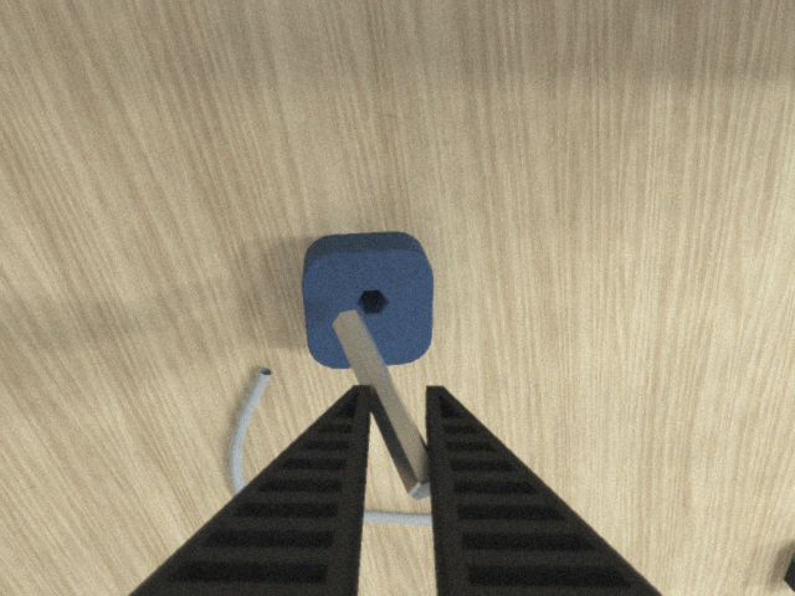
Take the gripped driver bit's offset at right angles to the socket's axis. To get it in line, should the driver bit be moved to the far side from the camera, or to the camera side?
To the far side from the camera, 1.3 mm.
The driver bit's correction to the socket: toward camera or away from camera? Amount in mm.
Away from camera, 1.3 mm.
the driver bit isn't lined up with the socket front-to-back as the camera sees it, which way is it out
forward, toward the camera
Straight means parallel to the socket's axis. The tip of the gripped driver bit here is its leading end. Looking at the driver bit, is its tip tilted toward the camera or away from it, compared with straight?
toward
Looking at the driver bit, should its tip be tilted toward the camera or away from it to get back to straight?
away
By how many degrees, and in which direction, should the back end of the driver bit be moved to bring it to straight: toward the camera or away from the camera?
16.8°, toward the camera
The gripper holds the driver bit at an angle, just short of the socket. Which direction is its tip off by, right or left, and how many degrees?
Left, 14.3 degrees
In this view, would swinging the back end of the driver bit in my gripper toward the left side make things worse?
No
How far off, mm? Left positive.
8.1 mm
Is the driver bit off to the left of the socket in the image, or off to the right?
It's off to the left.
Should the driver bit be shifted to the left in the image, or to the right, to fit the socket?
It should be shifted to the right.
